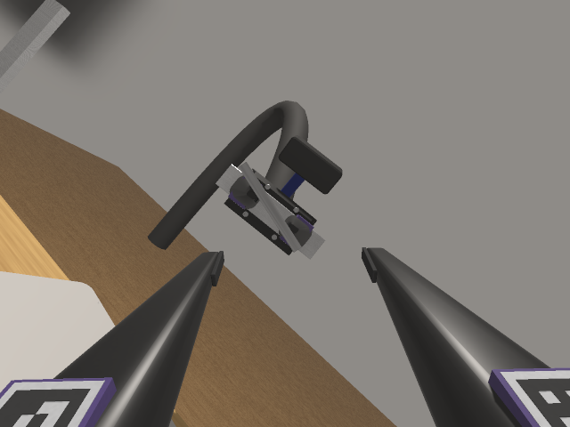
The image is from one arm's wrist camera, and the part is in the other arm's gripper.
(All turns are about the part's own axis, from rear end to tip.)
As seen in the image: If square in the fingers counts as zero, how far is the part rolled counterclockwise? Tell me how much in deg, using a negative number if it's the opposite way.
-18
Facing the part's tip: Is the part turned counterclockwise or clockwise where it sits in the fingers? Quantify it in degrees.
Clockwise, 18 deg
